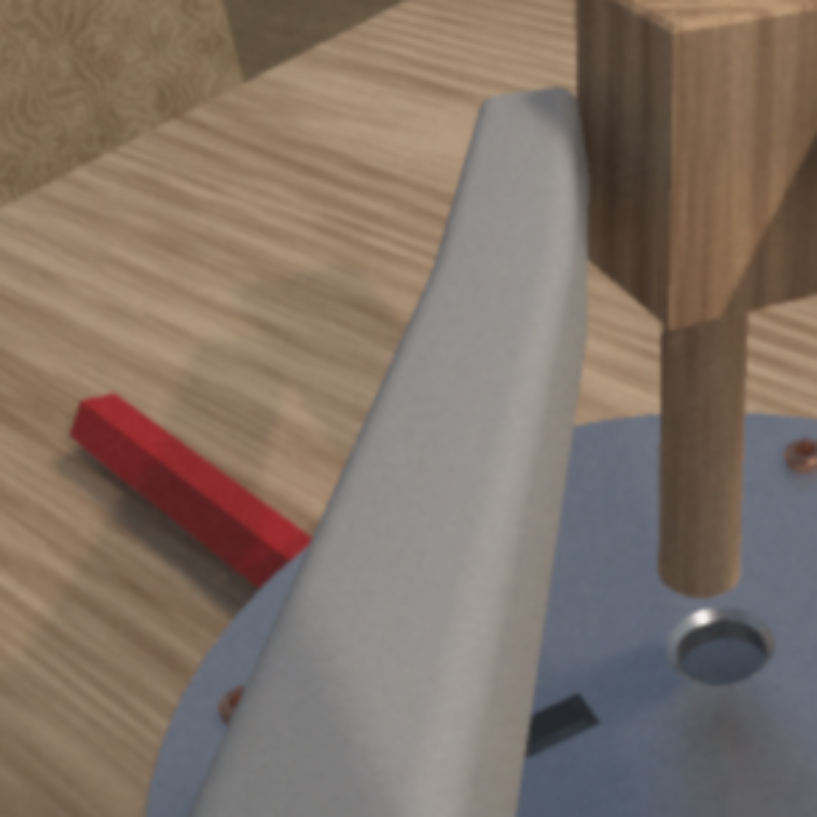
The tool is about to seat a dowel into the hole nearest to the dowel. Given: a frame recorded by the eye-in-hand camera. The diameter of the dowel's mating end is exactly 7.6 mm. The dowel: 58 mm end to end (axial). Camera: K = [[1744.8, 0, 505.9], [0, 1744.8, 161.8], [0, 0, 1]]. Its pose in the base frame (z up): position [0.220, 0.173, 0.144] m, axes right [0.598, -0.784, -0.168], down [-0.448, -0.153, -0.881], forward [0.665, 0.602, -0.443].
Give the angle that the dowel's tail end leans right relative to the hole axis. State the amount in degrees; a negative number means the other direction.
8
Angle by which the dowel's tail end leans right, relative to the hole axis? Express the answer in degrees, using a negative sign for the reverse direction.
8
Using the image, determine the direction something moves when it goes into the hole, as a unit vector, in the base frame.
[0.00, 0.00, -1.00]
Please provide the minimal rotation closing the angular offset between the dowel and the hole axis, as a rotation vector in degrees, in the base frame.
[-4, -9, 0]
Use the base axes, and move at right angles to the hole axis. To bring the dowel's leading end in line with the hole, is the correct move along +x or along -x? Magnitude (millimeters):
0 mm
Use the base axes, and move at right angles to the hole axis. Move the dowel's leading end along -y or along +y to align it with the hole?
-y
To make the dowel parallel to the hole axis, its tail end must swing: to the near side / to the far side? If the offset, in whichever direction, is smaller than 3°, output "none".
near side
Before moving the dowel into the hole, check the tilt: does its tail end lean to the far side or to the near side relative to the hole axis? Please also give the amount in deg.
5° to the far side
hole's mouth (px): [720, 645]
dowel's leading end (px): [698, 576]
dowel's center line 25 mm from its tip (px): [704, 341]
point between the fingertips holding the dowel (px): [705, 119]
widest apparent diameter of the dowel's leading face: 72 px
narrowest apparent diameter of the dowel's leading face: 42 px
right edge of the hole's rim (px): [765, 639]
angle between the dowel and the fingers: 95°
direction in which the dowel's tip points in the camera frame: [0.02, 0.93, 0.38]
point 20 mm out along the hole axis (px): [695, 479]
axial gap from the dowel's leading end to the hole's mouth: 8 mm
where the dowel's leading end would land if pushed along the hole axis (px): [709, 644]
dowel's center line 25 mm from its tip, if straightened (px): [664, 356]
